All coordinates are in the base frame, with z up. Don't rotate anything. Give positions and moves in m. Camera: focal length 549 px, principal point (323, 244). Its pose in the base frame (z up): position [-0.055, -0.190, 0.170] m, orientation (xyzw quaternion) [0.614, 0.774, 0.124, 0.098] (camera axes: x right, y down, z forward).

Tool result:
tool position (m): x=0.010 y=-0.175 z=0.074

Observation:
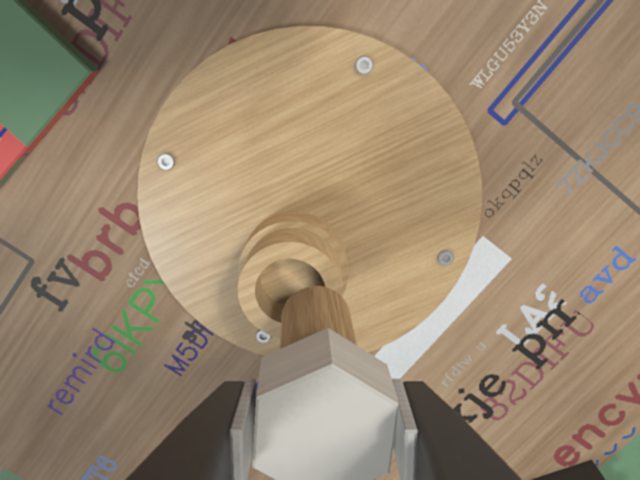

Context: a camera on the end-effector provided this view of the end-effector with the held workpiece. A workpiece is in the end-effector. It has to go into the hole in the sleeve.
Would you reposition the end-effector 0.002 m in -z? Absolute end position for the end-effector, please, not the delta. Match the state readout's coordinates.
x=0.010 y=-0.175 z=0.072
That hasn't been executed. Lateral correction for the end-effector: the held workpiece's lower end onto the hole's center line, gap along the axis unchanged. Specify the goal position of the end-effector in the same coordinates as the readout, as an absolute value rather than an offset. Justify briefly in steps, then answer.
Now at x=0.010 y=-0.175 z=0.074
Move by x=-0.004 y=-0.008 z=0.000
x: 0.010 - 0.004 = 0.006
y: -0.175 - 0.008 = -0.183
z: 0.074 + 0.000 = 0.074
So: x=0.006 y=-0.183 z=0.074
